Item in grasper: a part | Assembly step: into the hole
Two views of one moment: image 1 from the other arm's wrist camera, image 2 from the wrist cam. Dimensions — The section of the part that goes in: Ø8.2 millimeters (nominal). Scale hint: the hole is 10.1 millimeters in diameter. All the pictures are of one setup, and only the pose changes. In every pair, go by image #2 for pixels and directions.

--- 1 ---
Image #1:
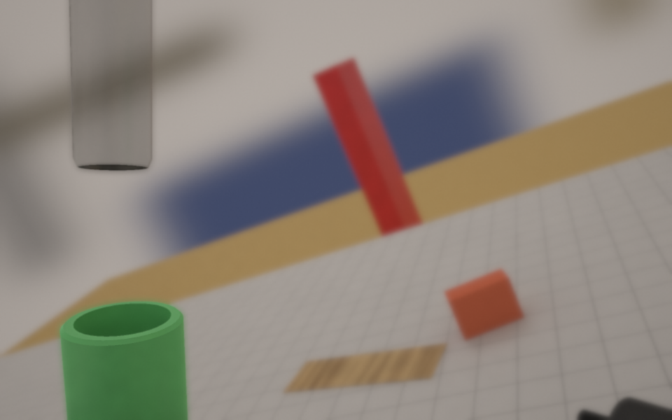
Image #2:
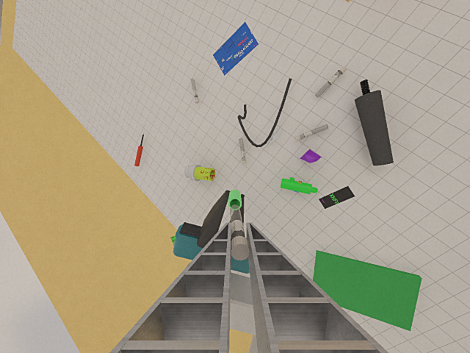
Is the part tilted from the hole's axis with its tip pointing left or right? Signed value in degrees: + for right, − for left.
-2.7
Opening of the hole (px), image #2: (234, 204)
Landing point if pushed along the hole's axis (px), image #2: (234, 201)

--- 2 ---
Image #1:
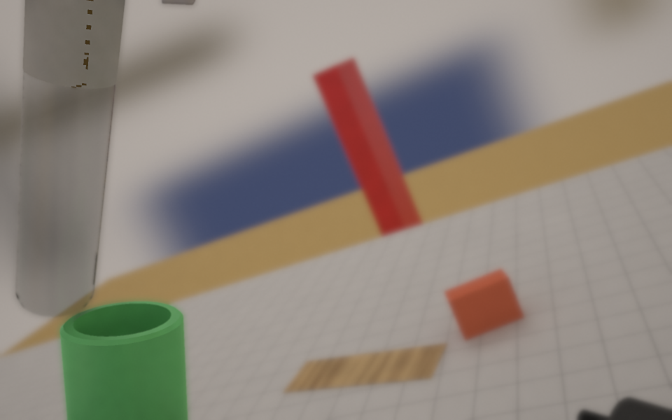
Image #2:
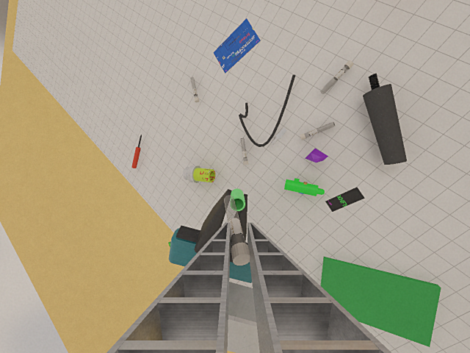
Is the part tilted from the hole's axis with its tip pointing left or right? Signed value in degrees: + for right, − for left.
-9.5
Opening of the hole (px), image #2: (237, 204)
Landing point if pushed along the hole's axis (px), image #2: (228, 198)

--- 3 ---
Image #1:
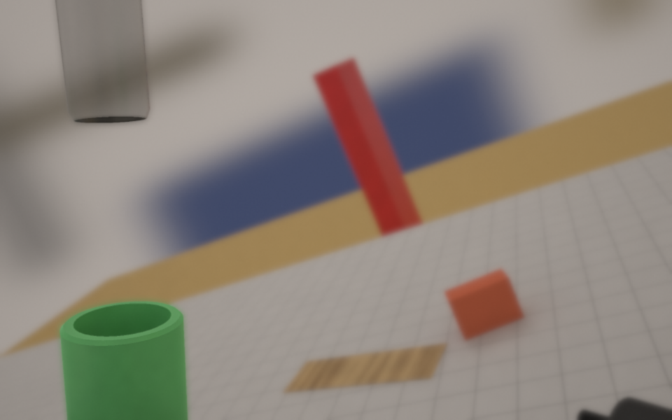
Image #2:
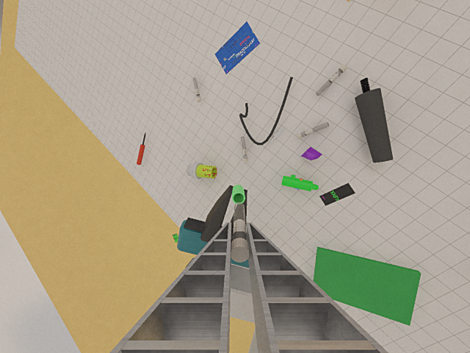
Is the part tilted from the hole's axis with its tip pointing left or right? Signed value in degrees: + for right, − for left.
1.9
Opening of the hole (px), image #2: (238, 198)
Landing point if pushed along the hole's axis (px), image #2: (238, 196)
